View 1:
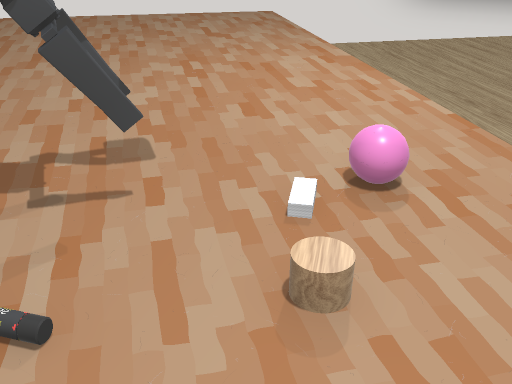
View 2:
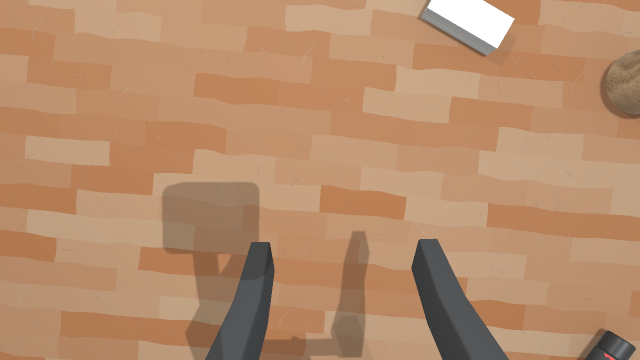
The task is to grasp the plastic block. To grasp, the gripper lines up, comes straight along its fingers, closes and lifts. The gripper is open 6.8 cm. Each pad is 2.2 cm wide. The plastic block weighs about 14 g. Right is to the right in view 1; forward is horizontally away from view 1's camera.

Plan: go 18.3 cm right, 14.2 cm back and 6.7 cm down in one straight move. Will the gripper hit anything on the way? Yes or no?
Yes
